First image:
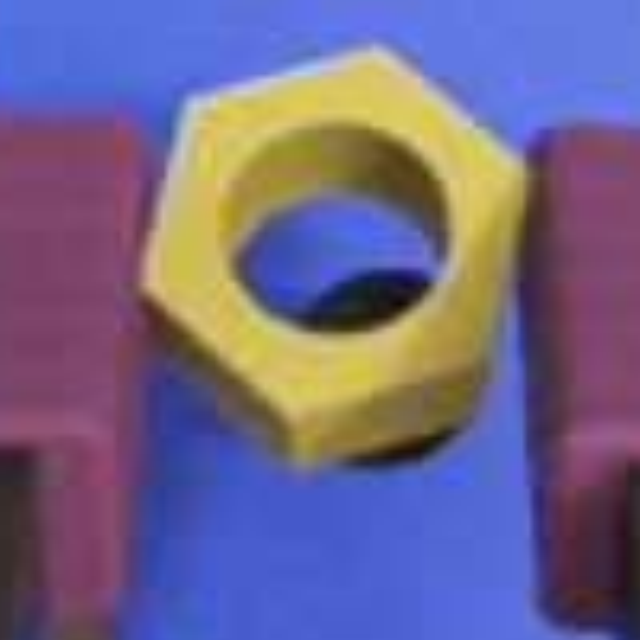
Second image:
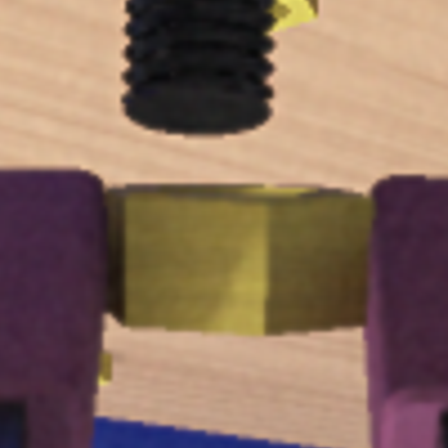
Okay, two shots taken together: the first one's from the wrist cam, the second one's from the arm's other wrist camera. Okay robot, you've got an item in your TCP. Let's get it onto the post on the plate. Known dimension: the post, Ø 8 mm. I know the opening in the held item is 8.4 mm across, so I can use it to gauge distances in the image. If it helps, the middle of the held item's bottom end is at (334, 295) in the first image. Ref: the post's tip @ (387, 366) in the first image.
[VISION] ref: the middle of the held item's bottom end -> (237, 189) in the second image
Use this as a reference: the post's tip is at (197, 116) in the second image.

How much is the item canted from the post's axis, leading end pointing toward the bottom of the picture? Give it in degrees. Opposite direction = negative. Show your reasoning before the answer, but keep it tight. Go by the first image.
Leading end at (334, 295)
10 mm back along its center line: (336, 192)
If it were straight, that would be at (334, 275)
The difference has a component of 84.8 px toward the top of the picture
At about 28.69 px/mm, that's 84.8 / 28.69 = 3.0 mm
Its rear end leans asin(3.0 / 10) = 17° that way, so its leading end points toward the bottom of the picture
So: 17
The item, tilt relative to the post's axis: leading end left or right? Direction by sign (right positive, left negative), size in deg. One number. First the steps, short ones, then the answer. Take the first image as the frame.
Leading end at (334, 295)
10 mm back along its center line: (336, 192)
If it were straight, that would be at (334, 275)
The difference has a component of 2.1 px right
At about 28.8 px/mm, that's 2.1 / 28.8 = 0.1 mm
Its rear end leans asin(0.1 / 10) = 1° that way, so its leading end points left
So: -1
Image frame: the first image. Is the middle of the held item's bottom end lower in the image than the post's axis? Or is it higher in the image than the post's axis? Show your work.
Leading end at (334, 295), post at (387, 366)
Gap along the axis ≈ 3.2 mm
Pushed straight on, it lands at (334, 301)
Its miss has a component of 65.2 px toward the top of the picture
Scale that way ≈ 25.4 px/mm
Offset = 65.2 / 25.4 = 2.6 mm
So: higher
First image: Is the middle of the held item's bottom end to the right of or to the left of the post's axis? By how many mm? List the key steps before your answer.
Leading end at (334, 295), post at (387, 366)
Gap along the axis ≈ 3.2 mm
Pushed straight on, it lands at (334, 301)
Its miss has a component of 52.3 px left
Scale that way ≈ 25.44 px/mm
Offset = 52.3 / 25.44 = 2.1 mm
So: 2.1 mm left
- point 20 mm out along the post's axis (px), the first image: (399, 339)
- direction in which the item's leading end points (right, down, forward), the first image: [0.01, 0.35, 0.94]
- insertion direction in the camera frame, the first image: [0.02, 0.06, 1.00]
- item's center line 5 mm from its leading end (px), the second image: (235, 284)
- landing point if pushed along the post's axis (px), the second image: (238, 131)
